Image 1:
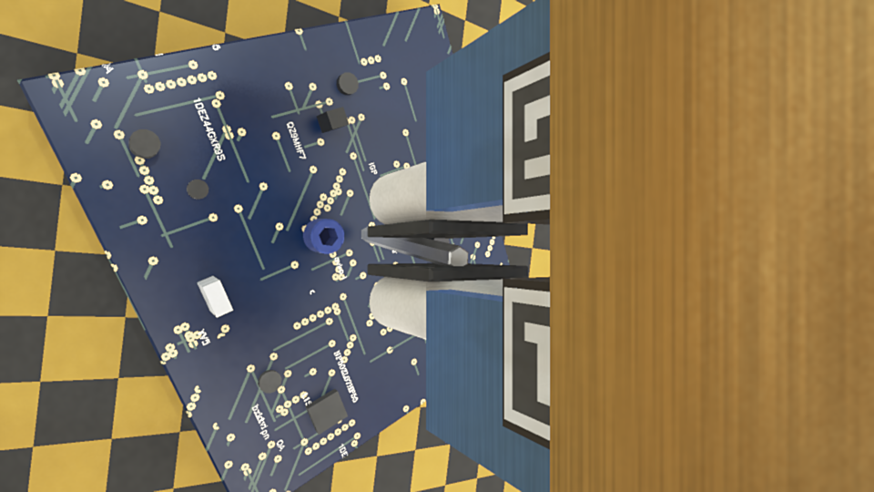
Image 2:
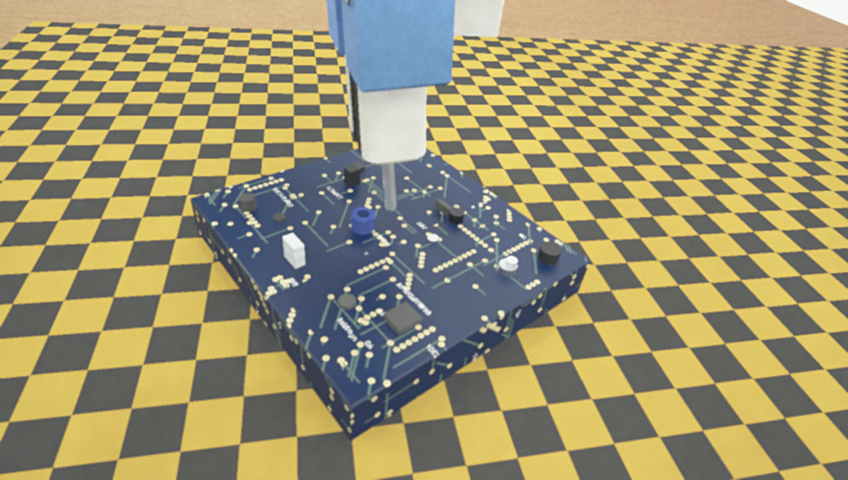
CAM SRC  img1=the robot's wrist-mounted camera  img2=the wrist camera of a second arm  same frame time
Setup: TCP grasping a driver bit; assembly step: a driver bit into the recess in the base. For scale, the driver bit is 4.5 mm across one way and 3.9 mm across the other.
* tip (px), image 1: (368, 234)
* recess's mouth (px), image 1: (328, 236)
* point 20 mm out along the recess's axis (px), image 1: (362, 240)
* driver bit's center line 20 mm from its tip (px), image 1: (395, 241)
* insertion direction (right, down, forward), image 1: [-0.55, -0.07, 0.83]
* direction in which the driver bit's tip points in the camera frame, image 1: [-0.44, -0.12, 0.89]
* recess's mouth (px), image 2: (363, 213)
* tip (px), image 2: (390, 207)
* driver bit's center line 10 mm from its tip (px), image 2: (389, 186)
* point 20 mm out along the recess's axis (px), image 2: (364, 167)
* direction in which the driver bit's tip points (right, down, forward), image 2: [0.01, 0.72, 0.69]
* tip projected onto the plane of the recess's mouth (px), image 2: (390, 209)
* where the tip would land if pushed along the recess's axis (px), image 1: (366, 234)
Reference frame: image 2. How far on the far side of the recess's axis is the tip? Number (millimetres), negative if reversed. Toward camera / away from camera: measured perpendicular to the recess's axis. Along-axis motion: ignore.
3.4
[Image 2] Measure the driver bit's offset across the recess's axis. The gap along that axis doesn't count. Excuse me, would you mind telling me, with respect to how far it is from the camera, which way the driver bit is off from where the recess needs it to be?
Too far from the camera
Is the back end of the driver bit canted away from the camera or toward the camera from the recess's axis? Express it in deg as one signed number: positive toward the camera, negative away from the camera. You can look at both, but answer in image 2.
4
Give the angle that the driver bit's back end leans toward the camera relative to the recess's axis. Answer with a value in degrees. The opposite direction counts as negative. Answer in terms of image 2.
4
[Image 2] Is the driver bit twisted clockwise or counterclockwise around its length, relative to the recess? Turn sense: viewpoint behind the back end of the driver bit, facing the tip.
clockwise
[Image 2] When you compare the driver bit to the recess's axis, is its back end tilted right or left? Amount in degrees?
6° left
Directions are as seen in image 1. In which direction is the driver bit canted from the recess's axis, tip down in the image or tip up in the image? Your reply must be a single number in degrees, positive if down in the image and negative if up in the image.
-3
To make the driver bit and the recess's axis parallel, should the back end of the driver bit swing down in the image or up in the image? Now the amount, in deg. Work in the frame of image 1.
3° up
